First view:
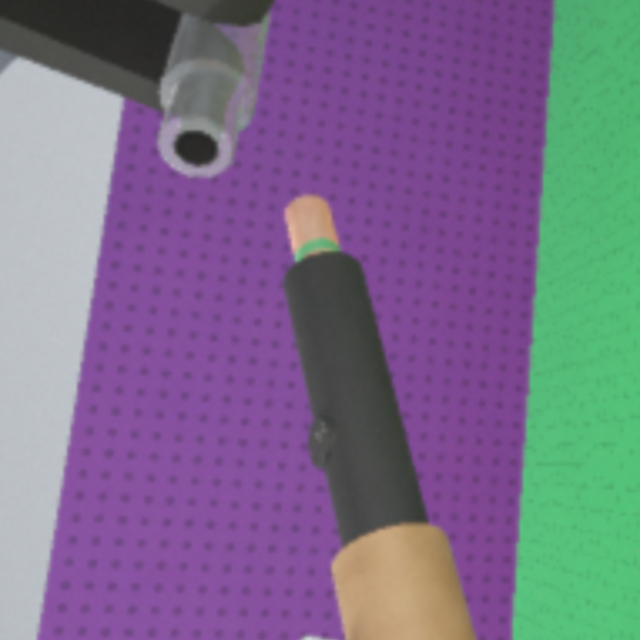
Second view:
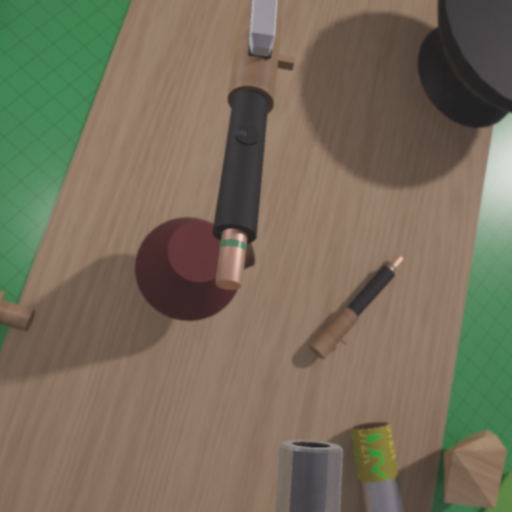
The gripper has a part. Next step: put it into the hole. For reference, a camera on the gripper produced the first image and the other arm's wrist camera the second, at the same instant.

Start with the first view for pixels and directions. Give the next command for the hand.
Swing the part's tail end 13° left and 4° towards the camera, pivoting on its tip. Shift the part 13.2 mm left and 12.4 mm away from the camera. Then guide it straight in.
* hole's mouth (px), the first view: [196, 148]
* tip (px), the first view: [307, 210]
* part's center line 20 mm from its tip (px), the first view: [343, 359]
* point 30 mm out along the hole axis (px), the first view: [157, 313]
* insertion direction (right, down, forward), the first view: [-0.11, -0.67, 0.73]
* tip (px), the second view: [228, 285]
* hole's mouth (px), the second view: [311, 444]
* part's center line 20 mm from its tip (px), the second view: [240, 186]
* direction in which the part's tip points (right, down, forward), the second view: [-0.06, 0.91, -0.40]
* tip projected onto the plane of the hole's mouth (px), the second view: [215, 430]
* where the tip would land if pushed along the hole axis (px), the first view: [317, 88]
